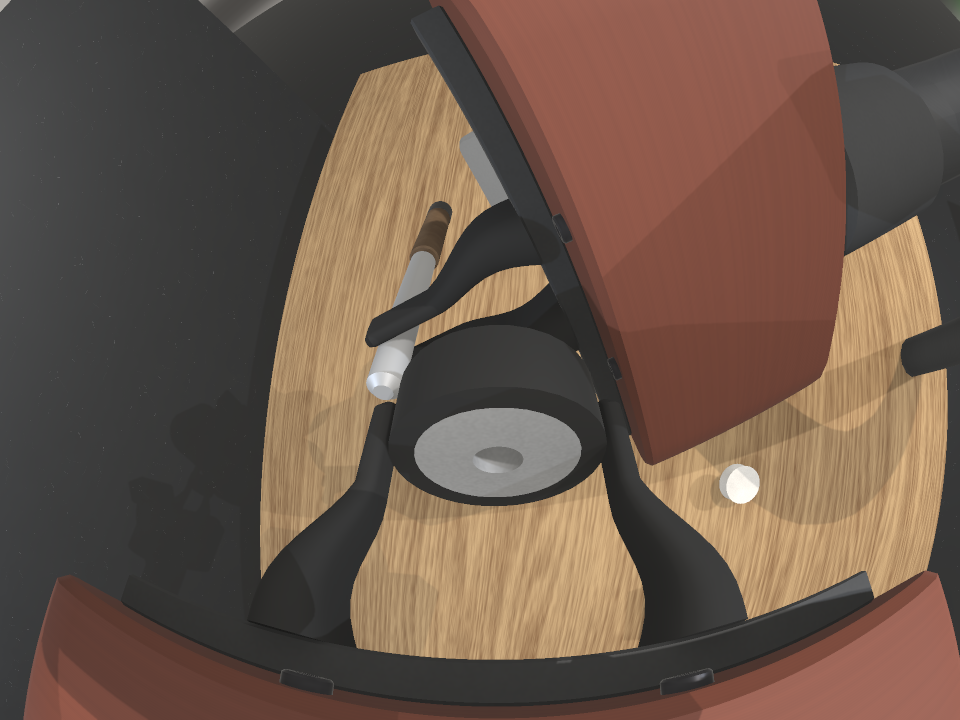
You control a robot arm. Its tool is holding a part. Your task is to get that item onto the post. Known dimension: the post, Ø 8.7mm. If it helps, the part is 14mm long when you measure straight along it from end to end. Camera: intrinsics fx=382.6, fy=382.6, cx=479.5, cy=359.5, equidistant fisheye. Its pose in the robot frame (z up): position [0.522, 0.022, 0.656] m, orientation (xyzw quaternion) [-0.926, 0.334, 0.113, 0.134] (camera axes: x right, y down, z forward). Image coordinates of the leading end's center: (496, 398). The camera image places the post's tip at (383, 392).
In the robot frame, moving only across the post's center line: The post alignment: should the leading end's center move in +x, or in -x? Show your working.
Move right ≈ -23.5 mm, along [0.63, -0.66, -0.41]
Move away from the camera ≈ 7.6 mm, along [-0.69, -0.23, -0.69]
x: -23.5 × 0.63 + 7.6 × -0.69 = -20.0 mm
Answer: -x
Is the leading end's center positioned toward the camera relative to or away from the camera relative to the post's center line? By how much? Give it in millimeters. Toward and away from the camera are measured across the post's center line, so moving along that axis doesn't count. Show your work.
Leading end at (496, 398), post at (383, 392)
Gap along the axis ≈ 4.0 mm
Pushed straight on, it lands at (496, 384)
Its miss has a component of 25.0 px toward the camera
Scale that way ≈ 3.3 px/mm
Offset = 25.0 / 3.3 = 7.6 mm
Answer: toward, 7.6 mm
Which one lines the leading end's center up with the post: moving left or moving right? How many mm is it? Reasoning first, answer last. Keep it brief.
Leading end at (496, 398), post at (383, 392)
Gap along the axis ≈ 4.0 mm
Pushed straight on, it lands at (496, 384)
Its miss has a component of 111.5 px right
Scale that way ≈ 4.74 px/mm
Offset = 111.5 / 4.74 = 23.5 mm
Answer: left, 23.5 mm
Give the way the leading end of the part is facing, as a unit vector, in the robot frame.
[0.36, 0.74, -0.57]
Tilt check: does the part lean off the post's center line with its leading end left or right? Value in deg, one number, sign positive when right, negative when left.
-1
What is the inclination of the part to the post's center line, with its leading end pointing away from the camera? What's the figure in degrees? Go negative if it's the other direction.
-2
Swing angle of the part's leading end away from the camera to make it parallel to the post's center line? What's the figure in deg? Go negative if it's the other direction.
2
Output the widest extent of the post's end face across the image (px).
21 px
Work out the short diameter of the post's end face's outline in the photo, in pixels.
14 px
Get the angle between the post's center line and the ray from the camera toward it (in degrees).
48 degrees
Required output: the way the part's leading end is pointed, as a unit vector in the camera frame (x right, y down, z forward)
[0.01, -0.68, 0.73]
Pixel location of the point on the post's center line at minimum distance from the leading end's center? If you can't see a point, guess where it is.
(379, 406)
